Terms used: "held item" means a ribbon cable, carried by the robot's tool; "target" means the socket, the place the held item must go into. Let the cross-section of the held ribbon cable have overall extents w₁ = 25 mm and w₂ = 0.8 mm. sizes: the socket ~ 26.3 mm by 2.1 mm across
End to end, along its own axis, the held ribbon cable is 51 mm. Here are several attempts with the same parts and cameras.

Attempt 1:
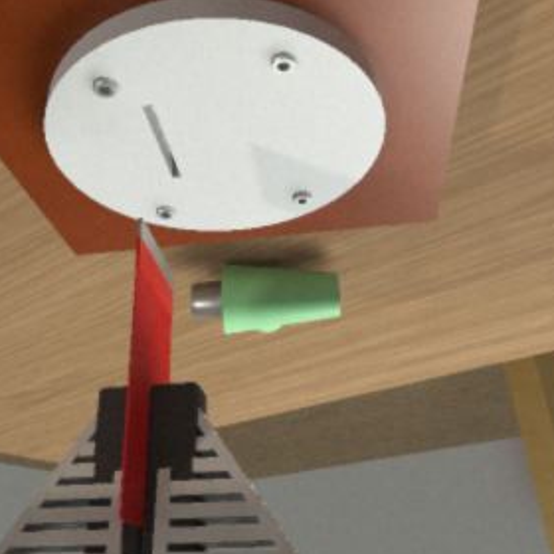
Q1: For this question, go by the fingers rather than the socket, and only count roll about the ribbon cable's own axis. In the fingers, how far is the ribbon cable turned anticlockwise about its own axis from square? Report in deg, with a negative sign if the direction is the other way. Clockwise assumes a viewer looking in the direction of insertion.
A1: 0.0
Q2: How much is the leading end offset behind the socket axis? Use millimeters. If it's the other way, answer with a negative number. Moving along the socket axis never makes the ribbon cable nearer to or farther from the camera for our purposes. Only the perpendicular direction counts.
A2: 0.0
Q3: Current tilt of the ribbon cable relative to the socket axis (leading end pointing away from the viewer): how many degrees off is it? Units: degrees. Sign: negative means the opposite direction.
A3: 0.0
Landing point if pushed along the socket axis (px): (162, 144)
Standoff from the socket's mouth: 26.8 mm

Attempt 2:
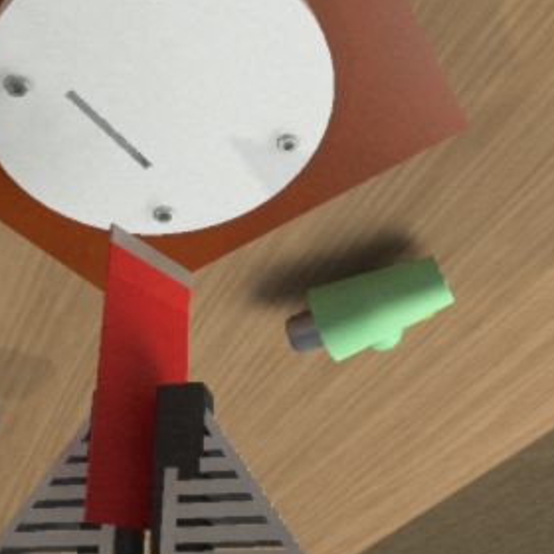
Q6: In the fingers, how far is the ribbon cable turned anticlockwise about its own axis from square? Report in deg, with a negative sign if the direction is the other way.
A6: 22.8
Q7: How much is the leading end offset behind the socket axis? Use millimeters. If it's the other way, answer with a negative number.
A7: 10.5
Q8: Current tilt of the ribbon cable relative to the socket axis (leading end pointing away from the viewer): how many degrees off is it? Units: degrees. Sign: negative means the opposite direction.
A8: -13.1
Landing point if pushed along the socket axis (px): (147, 167)
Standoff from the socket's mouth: 25.3 mm

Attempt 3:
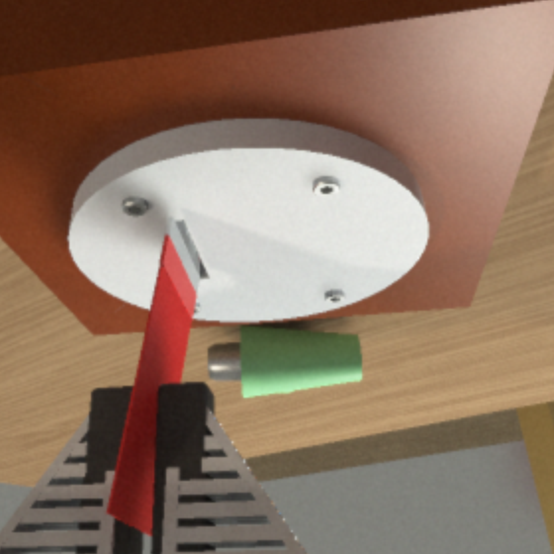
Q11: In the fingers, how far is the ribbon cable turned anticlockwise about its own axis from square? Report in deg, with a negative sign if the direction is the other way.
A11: -0.1
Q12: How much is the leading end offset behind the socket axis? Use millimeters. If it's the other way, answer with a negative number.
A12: -6.5
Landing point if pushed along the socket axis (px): (185, 237)
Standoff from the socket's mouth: 2.9 mm

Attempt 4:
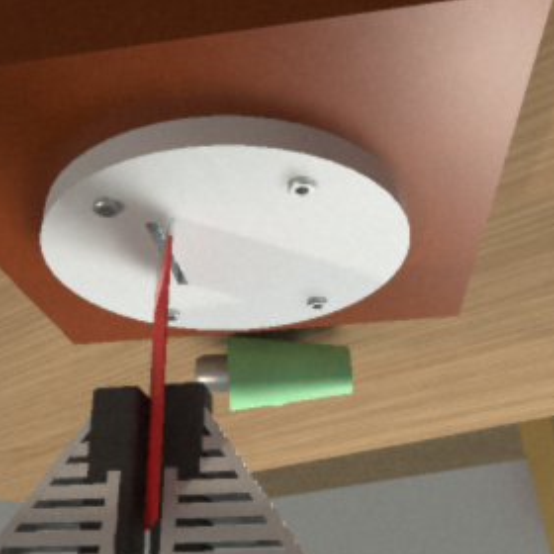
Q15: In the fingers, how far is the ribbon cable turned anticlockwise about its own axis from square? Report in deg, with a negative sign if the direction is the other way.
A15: -20.9
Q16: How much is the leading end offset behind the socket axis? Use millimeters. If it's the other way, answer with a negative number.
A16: -3.5
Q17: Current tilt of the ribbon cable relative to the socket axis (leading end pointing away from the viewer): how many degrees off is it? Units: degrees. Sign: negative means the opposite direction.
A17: -0.7
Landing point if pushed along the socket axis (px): (164, 247)
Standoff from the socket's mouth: 0.3 mm

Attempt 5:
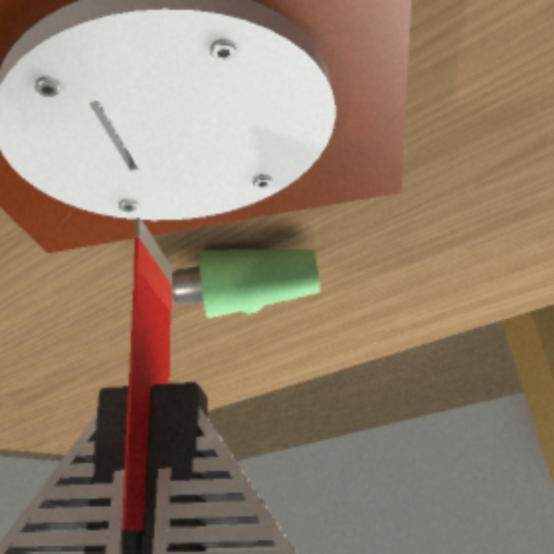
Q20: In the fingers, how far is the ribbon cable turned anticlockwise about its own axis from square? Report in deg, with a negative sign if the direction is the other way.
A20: -0.1
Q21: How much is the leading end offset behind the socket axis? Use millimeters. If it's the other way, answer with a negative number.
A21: -2.9
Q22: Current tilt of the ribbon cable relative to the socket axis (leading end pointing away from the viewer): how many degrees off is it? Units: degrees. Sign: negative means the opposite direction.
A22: -3.4
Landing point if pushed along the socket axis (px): (152, 131)
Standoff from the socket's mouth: 28.5 mm
